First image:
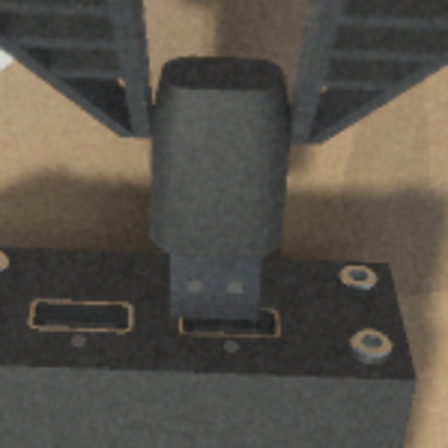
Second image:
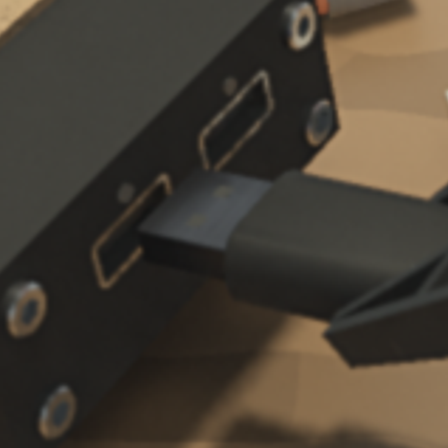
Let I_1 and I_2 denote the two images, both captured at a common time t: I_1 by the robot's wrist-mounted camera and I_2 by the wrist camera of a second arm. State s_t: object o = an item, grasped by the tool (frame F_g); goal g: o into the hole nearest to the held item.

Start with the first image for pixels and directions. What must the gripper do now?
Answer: Tilt the item's rear end 2° right, pivoting on its tip. Twist it 3° counterclockwise, as seen from its rear end. Move the item 2.3 mm right and 1.8 mm to the far side. Then push it straight in.
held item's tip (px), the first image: (213, 309)
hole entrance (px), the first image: (229, 321)
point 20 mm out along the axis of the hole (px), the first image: (241, 199)
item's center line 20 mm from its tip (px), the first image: (218, 184)
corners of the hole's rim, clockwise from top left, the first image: (182, 308), (274, 311), (277, 336), (182, 332)
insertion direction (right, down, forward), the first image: [-0.08, 0.83, 0.56]
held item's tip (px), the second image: (169, 212)
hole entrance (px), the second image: (134, 230)
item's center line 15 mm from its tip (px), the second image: (287, 239)
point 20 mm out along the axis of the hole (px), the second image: (287, 274)
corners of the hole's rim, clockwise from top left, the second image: (163, 177), (172, 213), (104, 285), (94, 249)
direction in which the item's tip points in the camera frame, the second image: [-0.91, -0.14, 0.40]
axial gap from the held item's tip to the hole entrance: 3.4 mm
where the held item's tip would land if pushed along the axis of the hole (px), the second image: (144, 205)
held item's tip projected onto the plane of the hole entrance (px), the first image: (211, 328)
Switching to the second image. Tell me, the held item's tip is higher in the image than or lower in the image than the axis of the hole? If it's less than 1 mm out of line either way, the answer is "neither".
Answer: higher
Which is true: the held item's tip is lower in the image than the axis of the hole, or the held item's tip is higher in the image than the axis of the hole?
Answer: higher
